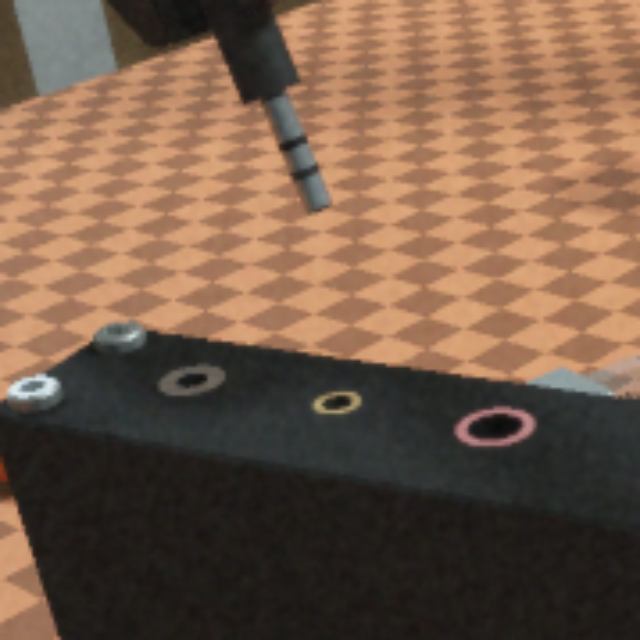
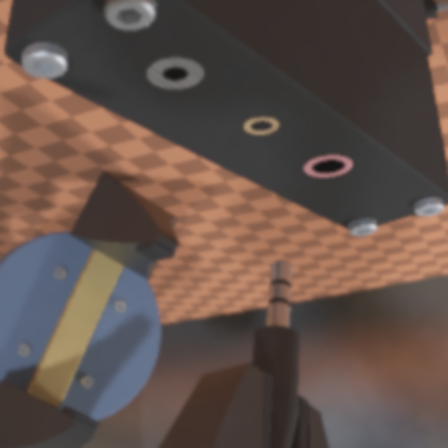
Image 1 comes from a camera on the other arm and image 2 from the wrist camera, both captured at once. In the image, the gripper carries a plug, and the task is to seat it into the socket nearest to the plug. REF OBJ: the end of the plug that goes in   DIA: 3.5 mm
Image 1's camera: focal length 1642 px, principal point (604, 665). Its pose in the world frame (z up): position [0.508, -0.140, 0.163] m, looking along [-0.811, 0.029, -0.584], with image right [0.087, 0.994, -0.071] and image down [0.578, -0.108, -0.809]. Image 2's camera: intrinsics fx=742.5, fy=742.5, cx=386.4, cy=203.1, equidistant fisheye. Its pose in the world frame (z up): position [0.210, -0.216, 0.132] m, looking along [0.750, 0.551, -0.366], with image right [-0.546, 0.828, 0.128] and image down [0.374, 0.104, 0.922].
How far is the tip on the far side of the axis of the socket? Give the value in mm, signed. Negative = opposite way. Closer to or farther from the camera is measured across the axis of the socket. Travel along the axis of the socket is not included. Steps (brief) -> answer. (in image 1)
Image 1: tip at (320, 210), socket at (337, 403)
Image 2: tip at (281, 263), socket at (261, 125)
Let g be the gap along the axis, d the offset away from image 1's camera, and s the offset to the right in image 1
s ≈ 2.1 mm
In image 1 it looks 22.5 mm out along the axis: 0.9 g + 0.43 d = 22.5
In image 2 it looks 22.9 mm out along the axis: 0.88 g - 0.45 d + 0.16 s = 22.9
Solving: g = 25.3 mm, d = -0.6 mm
Answer: -0.6
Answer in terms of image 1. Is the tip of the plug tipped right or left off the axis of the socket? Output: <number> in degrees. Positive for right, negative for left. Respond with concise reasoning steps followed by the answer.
Tip at (320, 210)
20 mm back along its center line: (251, 41)
If it were straight, that would be at (290, 37)
The difference has a component of 39.5 px left
At about 8.89 px/mm, that's 39.5 / 8.89 = 4.4 mm
Its tail end leans asin(4.4 / 20) = 13° that way, so its tip points right
Answer: +13
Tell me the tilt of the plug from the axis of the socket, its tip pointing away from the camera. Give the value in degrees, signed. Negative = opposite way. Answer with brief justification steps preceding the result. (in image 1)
If it were straight, the plug would be seen about 71° from end-on
It's seen about 85° from end-on
Its tail end leans 85 - 71 = 14° away from the camera, so its tip points towards the camera
Answer: -14
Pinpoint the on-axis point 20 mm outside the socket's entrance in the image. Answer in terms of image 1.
(310, 254)
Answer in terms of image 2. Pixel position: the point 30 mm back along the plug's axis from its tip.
(272, 431)
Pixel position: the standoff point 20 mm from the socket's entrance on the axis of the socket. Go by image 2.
(268, 231)
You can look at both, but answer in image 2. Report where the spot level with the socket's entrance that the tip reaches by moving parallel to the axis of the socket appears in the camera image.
(271, 128)
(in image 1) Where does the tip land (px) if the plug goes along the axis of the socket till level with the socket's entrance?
(354, 403)
